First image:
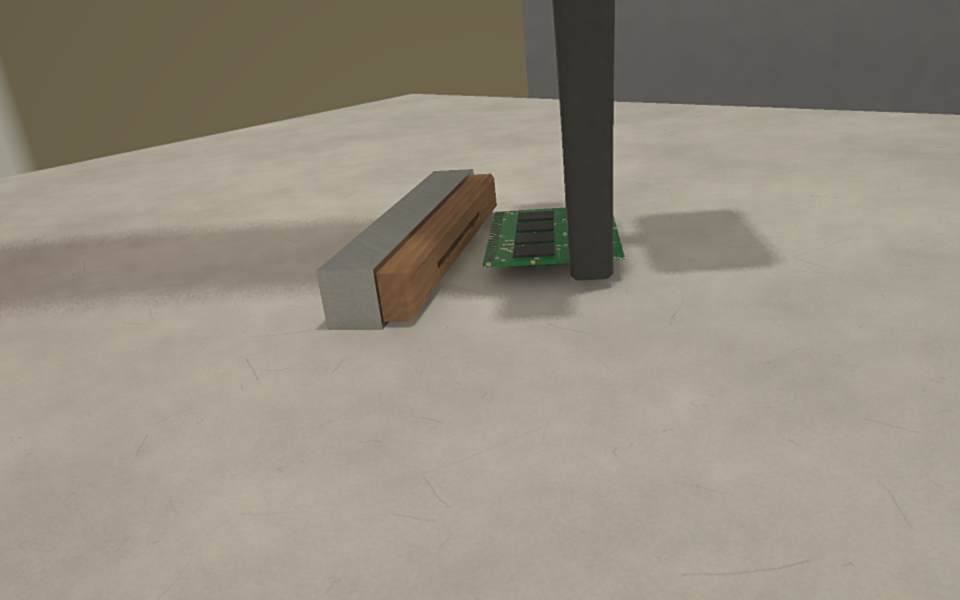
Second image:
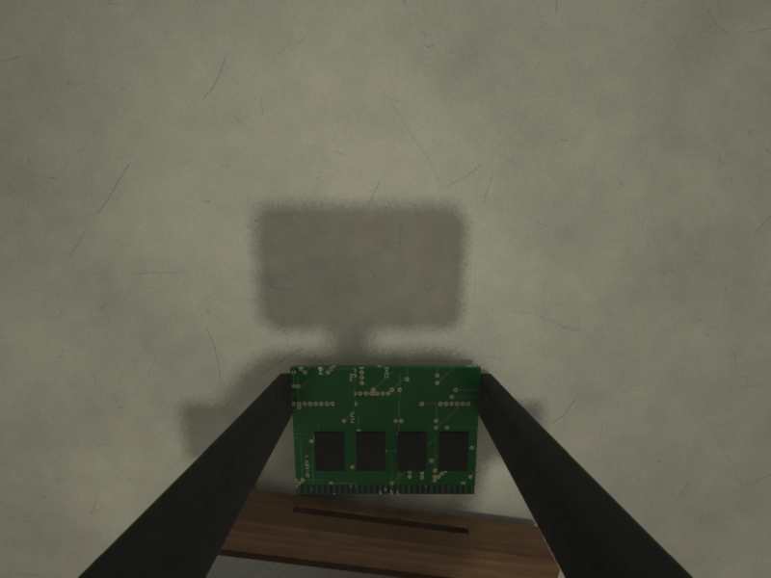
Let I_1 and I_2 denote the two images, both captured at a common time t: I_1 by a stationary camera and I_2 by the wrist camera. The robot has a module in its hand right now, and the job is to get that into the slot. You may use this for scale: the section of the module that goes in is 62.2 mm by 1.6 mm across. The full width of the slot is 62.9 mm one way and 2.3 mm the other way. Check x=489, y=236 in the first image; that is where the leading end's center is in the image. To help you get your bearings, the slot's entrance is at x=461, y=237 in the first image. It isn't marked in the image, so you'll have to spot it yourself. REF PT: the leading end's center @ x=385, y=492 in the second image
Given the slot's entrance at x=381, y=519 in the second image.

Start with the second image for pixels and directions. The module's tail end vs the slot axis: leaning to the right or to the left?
left
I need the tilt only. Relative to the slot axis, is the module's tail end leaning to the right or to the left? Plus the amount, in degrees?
left, 8°
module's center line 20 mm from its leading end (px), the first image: x=543, y=233
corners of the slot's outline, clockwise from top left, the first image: x=479, y=211, x=480, y=216, x=438, y=269, x=438, y=263
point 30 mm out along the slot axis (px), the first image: x=540, y=235
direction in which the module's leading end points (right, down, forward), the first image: [-0.99, 0.05, 0.11]
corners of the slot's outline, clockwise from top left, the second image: x=295, y=505, x=465, y=527, x=467, y=532, x=294, y=511
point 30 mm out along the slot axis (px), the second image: x=393, y=444
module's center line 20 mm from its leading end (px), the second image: x=385, y=441
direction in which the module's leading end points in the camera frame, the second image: [0.00, 0.99, 0.16]
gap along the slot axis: 10.9 mm
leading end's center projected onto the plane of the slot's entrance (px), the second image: x=381, y=519
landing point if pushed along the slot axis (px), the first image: x=461, y=237
